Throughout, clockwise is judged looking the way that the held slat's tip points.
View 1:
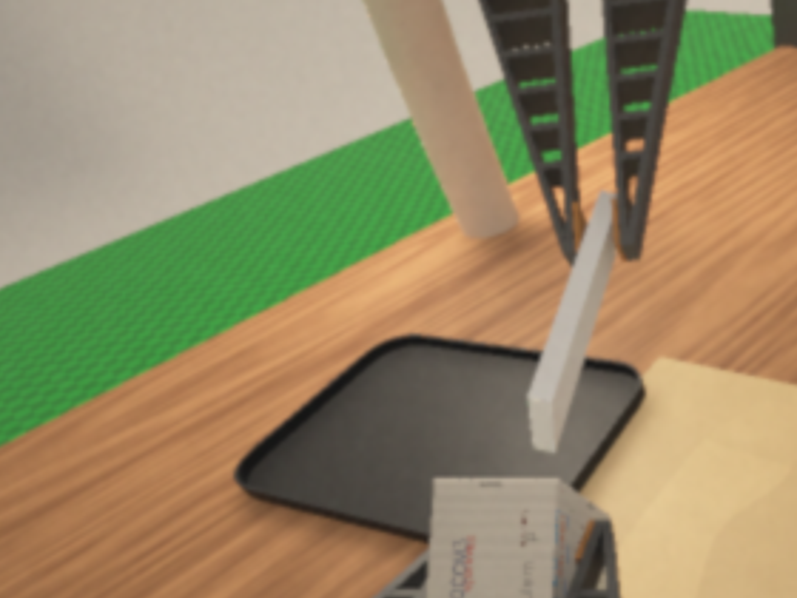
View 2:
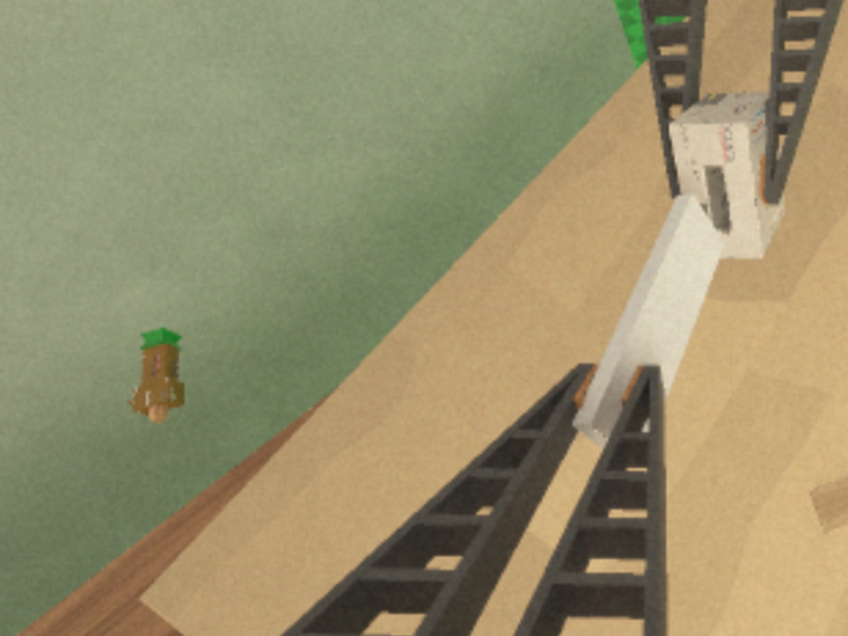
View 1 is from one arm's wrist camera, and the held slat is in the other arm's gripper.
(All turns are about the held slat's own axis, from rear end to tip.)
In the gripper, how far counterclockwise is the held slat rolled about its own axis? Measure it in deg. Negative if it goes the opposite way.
+19
